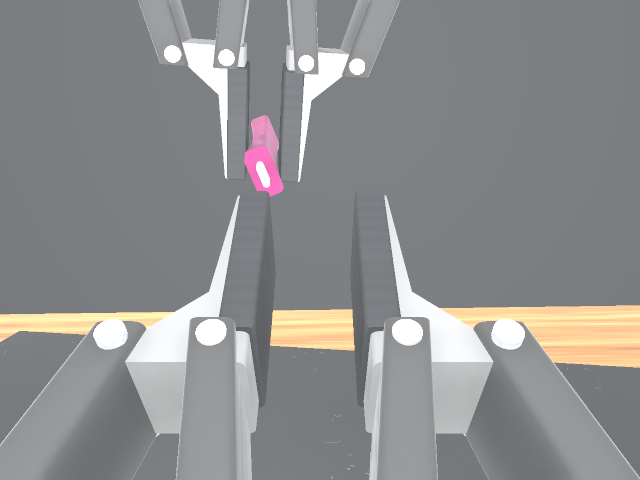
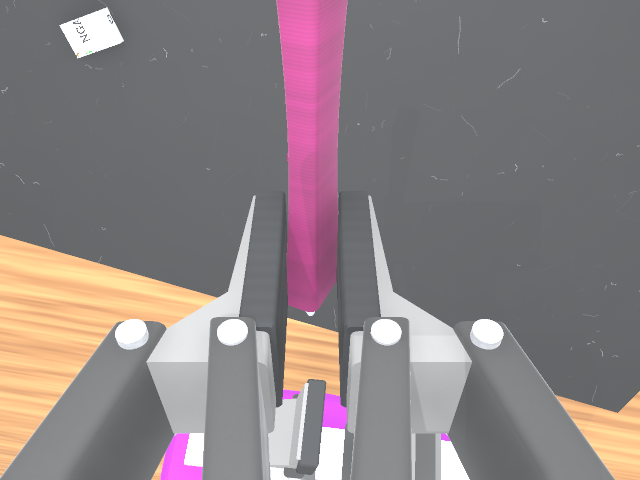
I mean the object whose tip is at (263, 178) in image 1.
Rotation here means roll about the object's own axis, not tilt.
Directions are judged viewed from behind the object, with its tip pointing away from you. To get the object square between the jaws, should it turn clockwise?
no

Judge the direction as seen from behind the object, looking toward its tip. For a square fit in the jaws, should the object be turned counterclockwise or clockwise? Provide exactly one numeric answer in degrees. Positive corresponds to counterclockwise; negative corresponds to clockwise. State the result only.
25

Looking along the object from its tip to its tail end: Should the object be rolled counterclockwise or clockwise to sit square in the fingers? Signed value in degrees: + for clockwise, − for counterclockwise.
25
